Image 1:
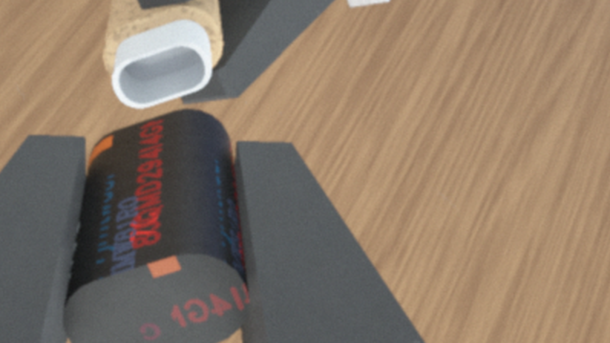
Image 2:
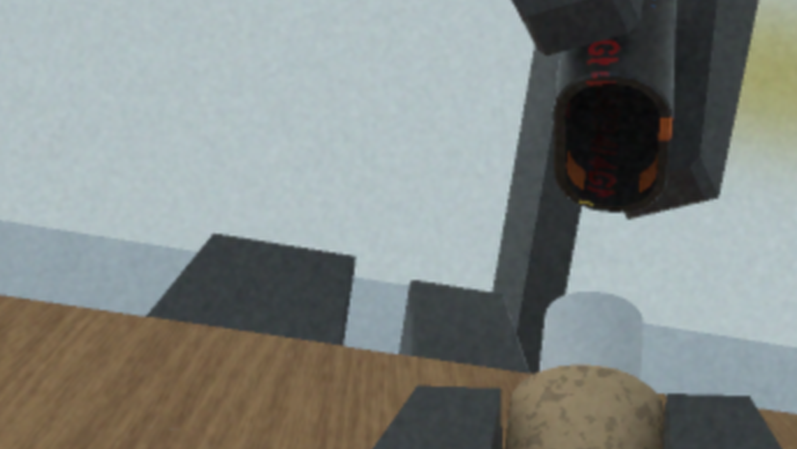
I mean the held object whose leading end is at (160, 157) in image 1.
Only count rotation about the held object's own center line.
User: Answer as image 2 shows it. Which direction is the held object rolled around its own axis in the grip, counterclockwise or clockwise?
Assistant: Clockwise
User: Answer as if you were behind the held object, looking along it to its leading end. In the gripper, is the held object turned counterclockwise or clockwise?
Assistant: Counterclockwise
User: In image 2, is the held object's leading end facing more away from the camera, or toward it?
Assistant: Toward
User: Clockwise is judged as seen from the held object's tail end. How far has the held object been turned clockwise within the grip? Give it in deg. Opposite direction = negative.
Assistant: -22
